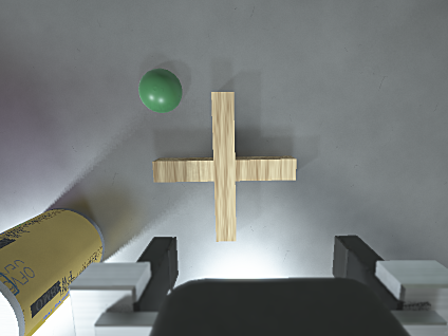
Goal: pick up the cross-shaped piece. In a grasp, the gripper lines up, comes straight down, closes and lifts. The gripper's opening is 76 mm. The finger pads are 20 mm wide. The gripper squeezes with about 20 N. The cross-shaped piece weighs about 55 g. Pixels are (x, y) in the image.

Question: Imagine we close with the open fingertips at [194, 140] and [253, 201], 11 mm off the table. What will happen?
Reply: It's held firmly, and lifts cleanly.
